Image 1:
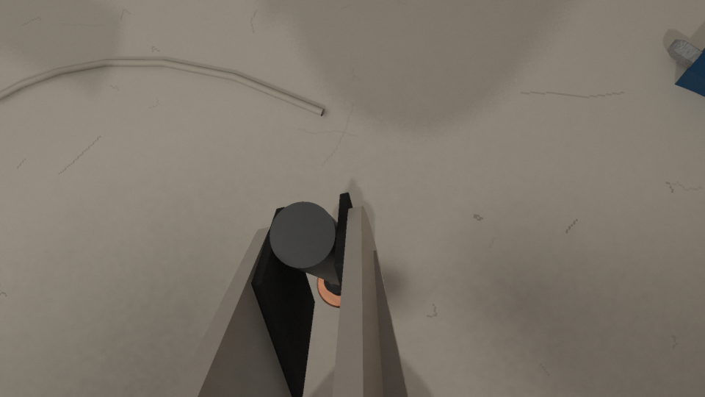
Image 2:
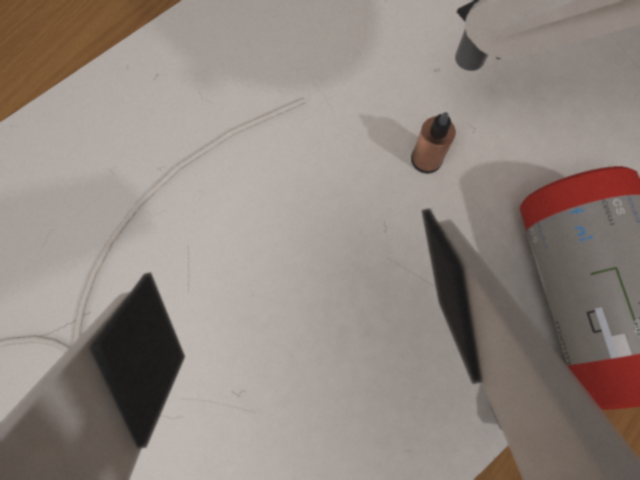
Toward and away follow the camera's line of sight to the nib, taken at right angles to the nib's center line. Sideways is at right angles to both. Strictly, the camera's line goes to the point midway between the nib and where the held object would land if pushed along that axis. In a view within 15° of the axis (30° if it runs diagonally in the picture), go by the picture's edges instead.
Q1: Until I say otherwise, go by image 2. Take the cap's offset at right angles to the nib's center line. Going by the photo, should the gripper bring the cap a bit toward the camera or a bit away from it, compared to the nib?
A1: A bit toward the camera, 8.2 mm.
